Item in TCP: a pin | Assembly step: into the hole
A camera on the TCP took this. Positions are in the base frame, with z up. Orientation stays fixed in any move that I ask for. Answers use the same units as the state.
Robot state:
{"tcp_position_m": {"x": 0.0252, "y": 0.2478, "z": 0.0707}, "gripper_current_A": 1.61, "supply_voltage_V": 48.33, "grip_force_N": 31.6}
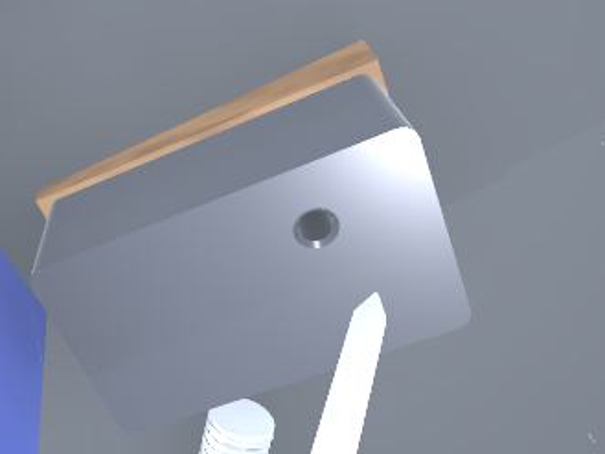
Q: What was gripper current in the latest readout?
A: 1.61 A
